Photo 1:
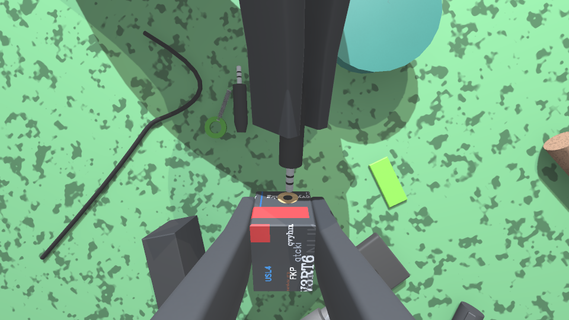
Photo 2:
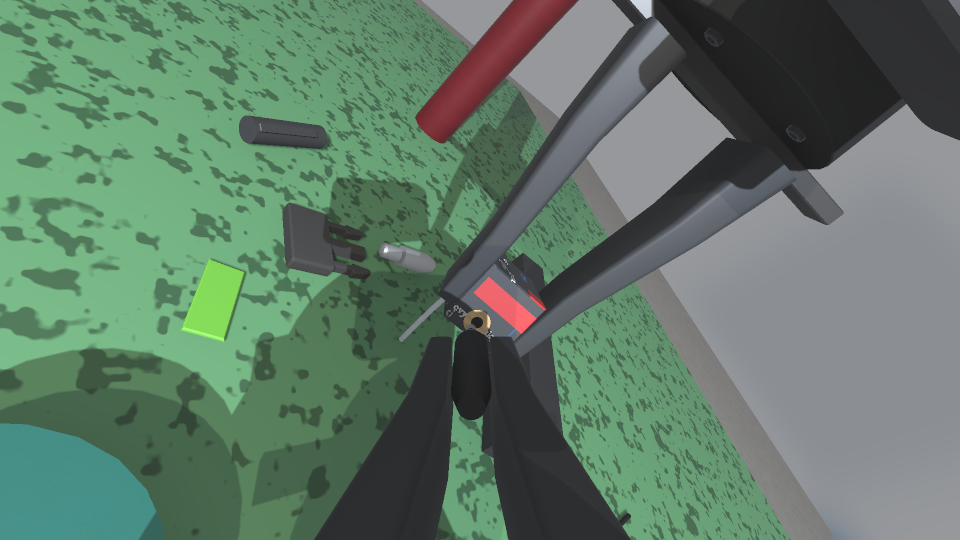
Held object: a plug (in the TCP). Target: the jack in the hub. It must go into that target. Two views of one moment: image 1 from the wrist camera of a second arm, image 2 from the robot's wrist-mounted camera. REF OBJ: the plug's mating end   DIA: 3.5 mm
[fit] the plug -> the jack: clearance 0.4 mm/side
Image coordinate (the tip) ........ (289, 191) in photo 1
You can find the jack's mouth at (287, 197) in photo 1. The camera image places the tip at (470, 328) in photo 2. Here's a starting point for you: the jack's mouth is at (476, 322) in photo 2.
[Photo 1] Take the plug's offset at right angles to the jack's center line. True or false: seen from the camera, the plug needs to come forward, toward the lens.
True
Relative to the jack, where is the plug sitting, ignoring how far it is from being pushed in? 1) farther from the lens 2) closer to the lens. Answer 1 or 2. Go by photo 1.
1
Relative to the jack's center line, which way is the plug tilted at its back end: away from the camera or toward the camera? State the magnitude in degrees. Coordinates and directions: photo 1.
toward, 0.9°
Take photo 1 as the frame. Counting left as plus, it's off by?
-0.6 mm
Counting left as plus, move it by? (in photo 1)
0.6 mm
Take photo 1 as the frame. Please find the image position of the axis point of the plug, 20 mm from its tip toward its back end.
(291, 150)
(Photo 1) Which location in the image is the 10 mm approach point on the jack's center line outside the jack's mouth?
(288, 178)
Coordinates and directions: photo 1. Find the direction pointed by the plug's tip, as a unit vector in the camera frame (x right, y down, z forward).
[-0.03, 0.92, 0.40]
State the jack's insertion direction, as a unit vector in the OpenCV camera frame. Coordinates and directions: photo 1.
[0.00, 0.92, 0.38]
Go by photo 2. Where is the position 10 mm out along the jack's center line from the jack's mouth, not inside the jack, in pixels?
(477, 334)
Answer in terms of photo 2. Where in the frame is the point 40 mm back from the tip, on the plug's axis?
(471, 386)
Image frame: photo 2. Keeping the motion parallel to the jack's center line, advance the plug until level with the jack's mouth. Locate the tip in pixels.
(470, 326)
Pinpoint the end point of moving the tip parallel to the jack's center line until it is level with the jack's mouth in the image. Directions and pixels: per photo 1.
(289, 194)
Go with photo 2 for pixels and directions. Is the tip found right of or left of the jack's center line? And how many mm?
left, 2.2 mm
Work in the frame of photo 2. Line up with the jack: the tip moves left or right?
right
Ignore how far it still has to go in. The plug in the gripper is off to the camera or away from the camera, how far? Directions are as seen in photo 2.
Away from the camera, 1.2 mm.
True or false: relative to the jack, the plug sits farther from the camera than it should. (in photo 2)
True
